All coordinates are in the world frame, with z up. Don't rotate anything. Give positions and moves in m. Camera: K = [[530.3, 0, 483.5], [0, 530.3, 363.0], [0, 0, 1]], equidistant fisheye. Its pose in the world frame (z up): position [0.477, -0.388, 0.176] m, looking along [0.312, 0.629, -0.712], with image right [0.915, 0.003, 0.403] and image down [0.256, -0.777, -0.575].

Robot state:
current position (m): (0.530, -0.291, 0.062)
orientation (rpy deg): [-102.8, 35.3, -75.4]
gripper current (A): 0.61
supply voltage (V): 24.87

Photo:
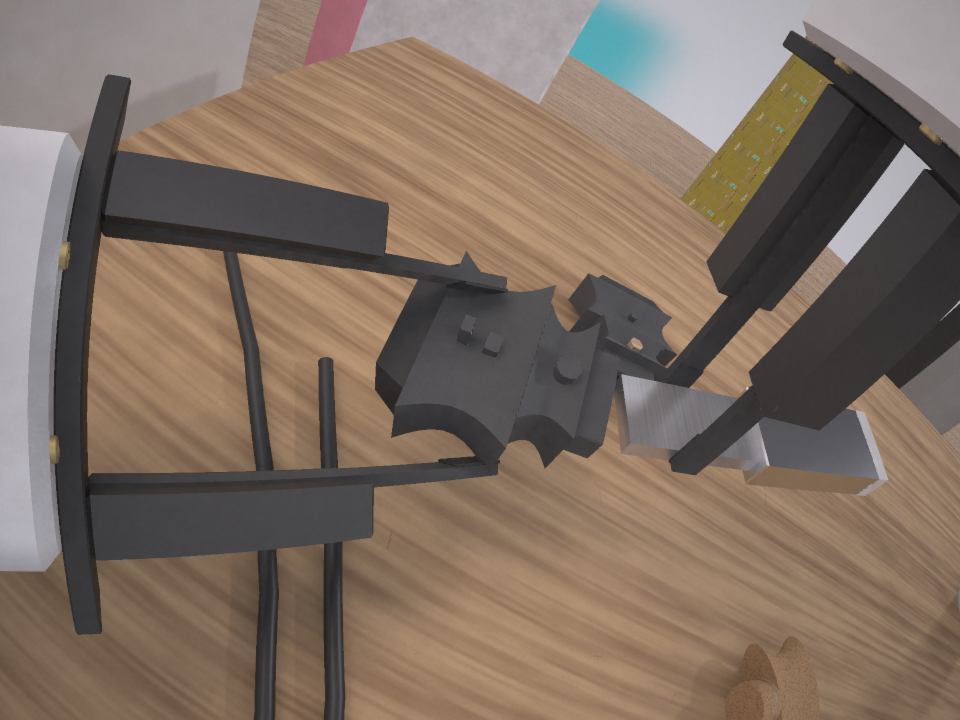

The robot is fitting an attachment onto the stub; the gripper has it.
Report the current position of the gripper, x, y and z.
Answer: (0.530, -0.291, 0.062)

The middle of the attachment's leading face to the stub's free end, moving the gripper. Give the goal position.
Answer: (0.534, -0.293, 0.064)
